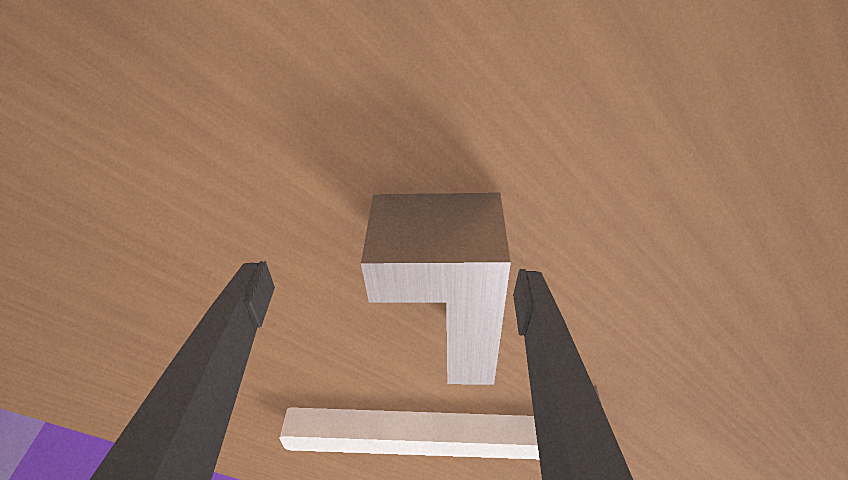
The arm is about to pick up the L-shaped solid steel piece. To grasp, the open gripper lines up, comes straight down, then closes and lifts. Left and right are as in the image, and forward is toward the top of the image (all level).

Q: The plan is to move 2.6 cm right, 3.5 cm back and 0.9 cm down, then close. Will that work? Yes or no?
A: No

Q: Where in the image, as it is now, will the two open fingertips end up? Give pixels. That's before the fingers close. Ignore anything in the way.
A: [378, 325] and [575, 331]
